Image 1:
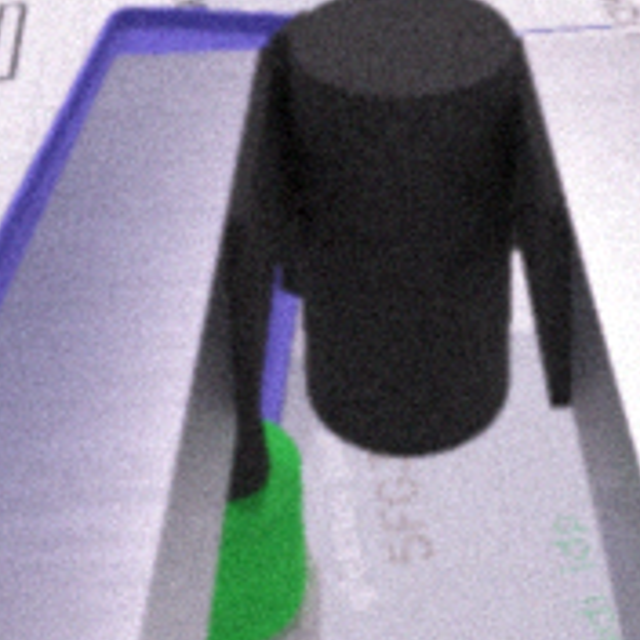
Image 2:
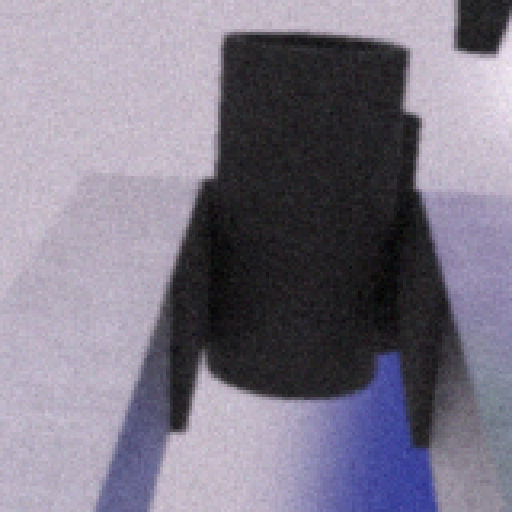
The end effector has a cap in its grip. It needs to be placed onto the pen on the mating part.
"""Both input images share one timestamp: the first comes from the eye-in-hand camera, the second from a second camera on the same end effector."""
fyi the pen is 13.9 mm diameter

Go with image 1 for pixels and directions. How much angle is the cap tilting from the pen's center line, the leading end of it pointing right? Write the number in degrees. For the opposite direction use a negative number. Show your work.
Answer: Leading end at (407, 377)
30 mm back along its center line: (403, 82)
If it were straight, that would be at (423, 84)
The difference has a component of 19.8 px left
At about 11.94 px/mm, that's 19.8 / 11.94 = 1.7 mm
Its rear end leans asin(1.7 / 30) = 3° that way, so its leading end points right
Final answer: +3
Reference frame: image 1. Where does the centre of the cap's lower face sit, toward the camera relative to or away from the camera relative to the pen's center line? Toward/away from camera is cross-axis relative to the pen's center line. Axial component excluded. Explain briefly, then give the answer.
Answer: Image 1: leading end at (407, 377), pen at (234, 390)
Image 2: leading end at (316, 41), pen at (476, 53)
Let g be the gap along the axis, d the offset away from image 1's camera, and s the offset to the right in image 1
s ≈ 15.5 mm
In image 1 it looks 0.3 mm out along the axis: 0.73 g + 0.69 d - 0.06 s = 0.3
In image 2 it looks 1.0 mm out along the axis: 1.0 g - 0.07 d + 0.01 s = 1.0
Solving: g = 0.9 mm, d = 0.8 mm
Final answer: away
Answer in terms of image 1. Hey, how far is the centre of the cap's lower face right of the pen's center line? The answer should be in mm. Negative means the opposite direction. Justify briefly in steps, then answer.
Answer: Leading end at (407, 377), pen at (234, 390)
Gap along the axis ≈ 0.9 mm
Pushed straight on, it lands at (407, 385)
Its miss has a component of 173.1 px right
Scale that way ≈ 11.15 px/mm
Offset = 173.1 / 11.15 = 15.5 mm
Final answer: +15.5
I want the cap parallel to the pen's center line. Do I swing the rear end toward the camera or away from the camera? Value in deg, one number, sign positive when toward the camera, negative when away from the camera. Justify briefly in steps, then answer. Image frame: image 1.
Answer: Leading end at (407, 377)
30 mm back along its center line: (403, 82)
If it were straight, that would be at (423, 84)
The difference has a component of 1.8 px away from the camera
At about 6.49 px/mm, that's 1.8 / 6.49 = 0.3 mm
Its rear end leans asin(0.3 / 30) = 1° that way, so its leading end points toward the camera
Final answer: +1
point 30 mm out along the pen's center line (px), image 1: (236, 95)
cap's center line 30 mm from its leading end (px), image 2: (293, 327)
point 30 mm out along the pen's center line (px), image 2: (424, 341)
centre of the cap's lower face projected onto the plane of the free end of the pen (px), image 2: (317, 32)
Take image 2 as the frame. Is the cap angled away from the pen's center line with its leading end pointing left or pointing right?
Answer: left
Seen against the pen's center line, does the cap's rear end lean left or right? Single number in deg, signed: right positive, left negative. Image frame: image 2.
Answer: +3
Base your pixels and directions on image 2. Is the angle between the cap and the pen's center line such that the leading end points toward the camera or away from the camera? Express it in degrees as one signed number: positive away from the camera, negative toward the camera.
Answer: -1
